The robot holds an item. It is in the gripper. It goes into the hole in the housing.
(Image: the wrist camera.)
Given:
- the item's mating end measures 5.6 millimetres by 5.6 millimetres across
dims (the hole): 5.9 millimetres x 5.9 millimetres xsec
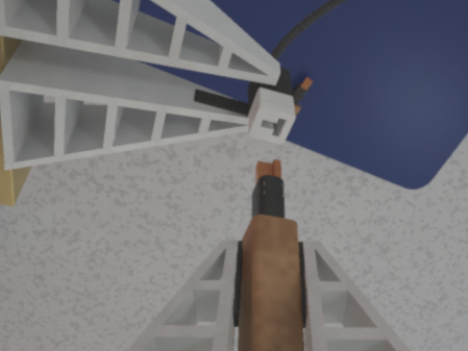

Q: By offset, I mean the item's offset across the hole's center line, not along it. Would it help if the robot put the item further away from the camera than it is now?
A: No
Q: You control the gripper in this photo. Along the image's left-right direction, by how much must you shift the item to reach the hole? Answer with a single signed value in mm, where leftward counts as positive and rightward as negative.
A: -2 mm
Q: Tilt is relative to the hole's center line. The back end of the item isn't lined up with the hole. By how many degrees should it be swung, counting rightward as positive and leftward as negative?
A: +2°
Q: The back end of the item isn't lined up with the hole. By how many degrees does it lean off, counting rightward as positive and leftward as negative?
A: -2°
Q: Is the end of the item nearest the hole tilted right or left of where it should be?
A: right
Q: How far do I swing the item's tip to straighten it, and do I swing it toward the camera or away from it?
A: 6°, away from the camera
